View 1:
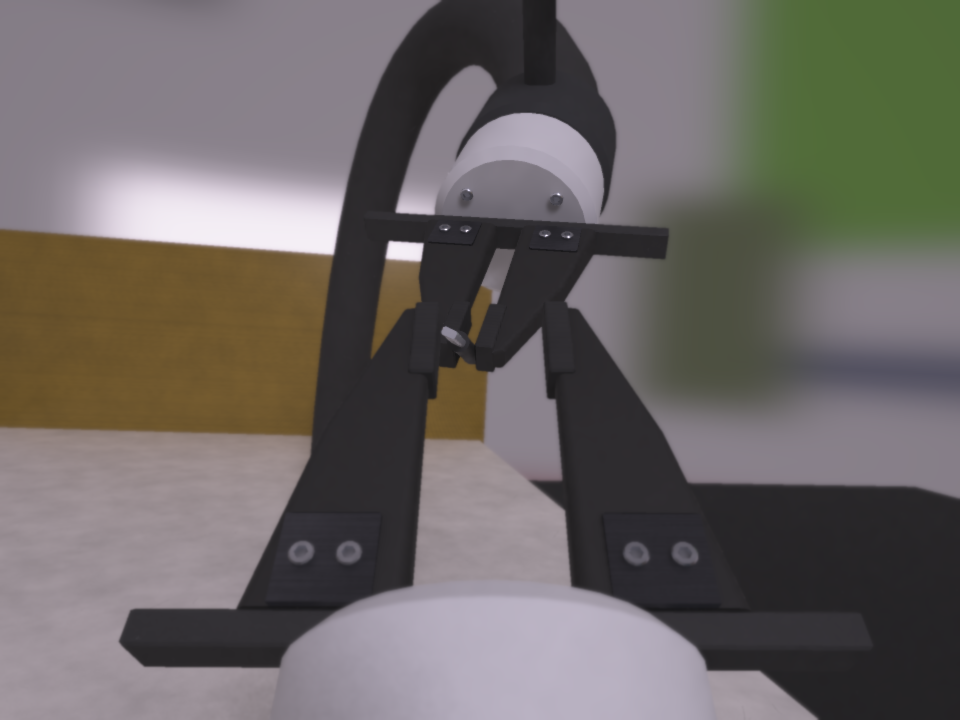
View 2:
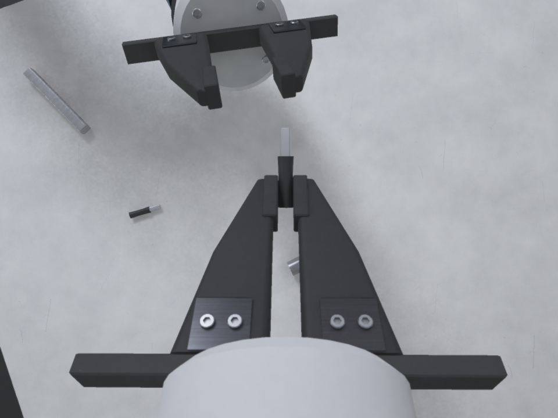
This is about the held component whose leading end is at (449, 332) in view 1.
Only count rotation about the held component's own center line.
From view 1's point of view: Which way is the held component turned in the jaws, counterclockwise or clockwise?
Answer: Clockwise

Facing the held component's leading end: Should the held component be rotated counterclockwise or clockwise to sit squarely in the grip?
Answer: Counterclockwise

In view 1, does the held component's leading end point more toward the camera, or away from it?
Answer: Toward

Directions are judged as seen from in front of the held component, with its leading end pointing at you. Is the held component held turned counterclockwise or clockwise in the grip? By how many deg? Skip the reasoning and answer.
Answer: Clockwise, 20 degrees

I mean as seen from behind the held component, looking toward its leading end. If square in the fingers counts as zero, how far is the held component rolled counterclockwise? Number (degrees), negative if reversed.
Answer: +20
